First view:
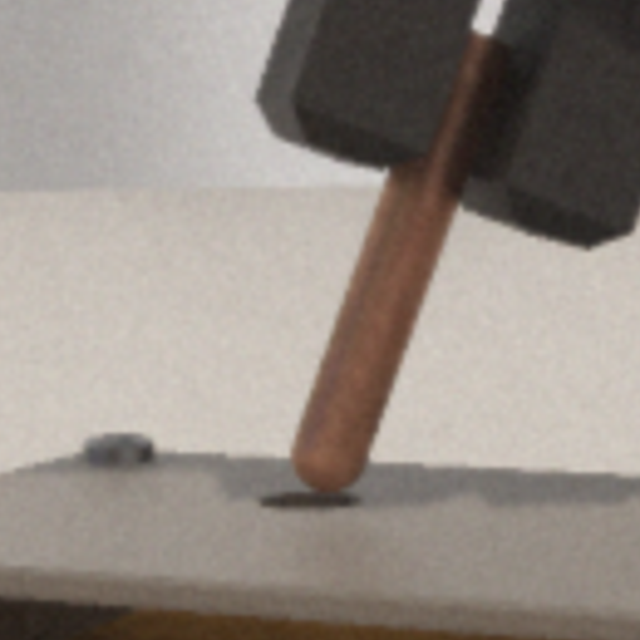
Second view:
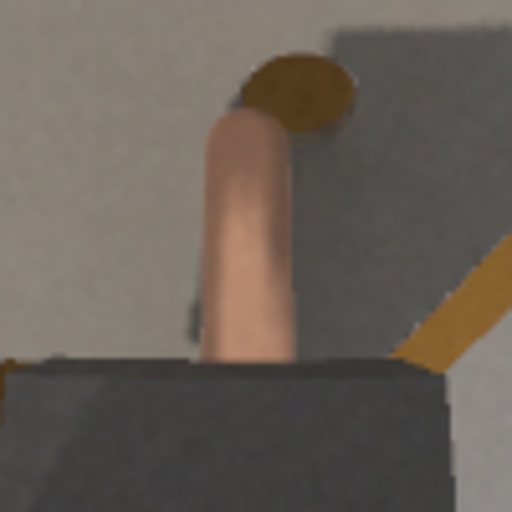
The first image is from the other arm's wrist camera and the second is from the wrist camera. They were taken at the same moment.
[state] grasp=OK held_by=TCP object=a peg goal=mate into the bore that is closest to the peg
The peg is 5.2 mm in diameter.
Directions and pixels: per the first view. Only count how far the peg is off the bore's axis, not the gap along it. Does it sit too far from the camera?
No.
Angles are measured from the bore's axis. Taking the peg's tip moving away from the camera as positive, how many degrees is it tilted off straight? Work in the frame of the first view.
-3°
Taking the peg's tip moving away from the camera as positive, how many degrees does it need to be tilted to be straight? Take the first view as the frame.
3°
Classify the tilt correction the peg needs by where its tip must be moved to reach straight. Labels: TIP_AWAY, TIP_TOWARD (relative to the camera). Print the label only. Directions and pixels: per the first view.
TIP_AWAY
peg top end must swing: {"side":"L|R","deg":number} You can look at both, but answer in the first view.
{"side":"L","deg":21}
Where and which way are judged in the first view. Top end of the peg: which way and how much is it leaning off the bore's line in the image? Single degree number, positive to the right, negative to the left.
21°
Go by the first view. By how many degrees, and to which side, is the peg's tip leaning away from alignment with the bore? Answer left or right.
21 degrees, left
